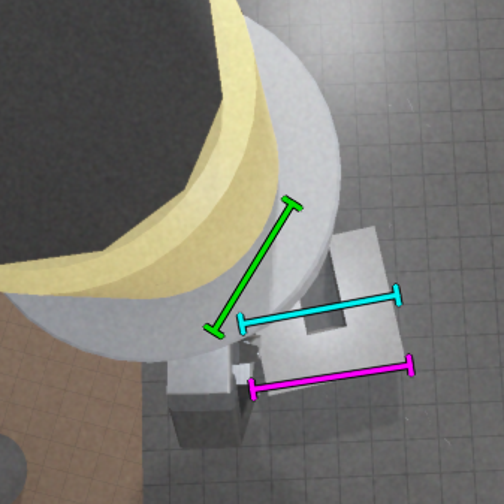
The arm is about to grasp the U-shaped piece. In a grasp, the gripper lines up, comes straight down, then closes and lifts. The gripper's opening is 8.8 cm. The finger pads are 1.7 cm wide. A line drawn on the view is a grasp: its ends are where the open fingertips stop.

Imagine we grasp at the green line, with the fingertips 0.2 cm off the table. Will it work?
No.
